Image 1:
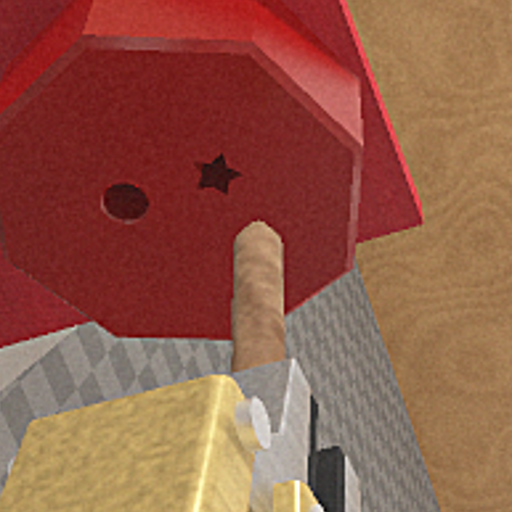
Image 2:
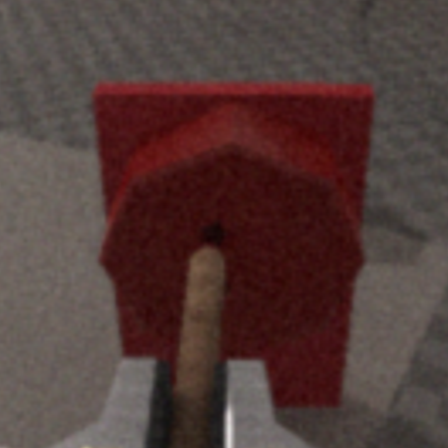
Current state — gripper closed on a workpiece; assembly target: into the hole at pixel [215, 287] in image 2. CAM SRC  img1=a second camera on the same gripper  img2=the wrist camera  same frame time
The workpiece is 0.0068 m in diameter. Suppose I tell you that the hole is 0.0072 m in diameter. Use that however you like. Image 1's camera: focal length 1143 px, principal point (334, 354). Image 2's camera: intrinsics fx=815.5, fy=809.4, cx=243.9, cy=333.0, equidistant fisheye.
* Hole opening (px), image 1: (125, 203)
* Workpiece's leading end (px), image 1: (258, 229)
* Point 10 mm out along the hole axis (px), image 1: (117, 241)
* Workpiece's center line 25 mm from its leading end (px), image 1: (258, 341)
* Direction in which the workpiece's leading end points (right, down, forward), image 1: [-0.05, -0.66, 0.75]
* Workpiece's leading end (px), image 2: (208, 253)
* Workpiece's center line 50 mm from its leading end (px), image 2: (192, 428)
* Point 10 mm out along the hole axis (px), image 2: (213, 314)
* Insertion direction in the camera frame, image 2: [0.01, -0.66, 0.75]
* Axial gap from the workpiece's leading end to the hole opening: 18.4 mm
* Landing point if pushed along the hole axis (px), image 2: (212, 205)
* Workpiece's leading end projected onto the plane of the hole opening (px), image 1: (261, 159)
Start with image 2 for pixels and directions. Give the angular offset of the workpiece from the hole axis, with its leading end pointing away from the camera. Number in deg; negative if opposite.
+2.3
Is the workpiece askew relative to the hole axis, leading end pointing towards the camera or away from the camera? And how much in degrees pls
Away, 2.3 degrees
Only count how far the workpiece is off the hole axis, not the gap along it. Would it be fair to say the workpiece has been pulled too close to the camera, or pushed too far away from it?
pulled
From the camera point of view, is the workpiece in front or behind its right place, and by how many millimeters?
In front, 23.7 mm
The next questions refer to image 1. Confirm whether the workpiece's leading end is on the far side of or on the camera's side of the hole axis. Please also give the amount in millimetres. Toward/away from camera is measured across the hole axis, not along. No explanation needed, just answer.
Camera's side, 12.3 mm
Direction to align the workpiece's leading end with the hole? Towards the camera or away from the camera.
Away
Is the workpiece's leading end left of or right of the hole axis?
Right
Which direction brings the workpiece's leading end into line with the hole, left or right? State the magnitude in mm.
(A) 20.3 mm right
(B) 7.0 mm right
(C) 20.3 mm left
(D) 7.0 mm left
C
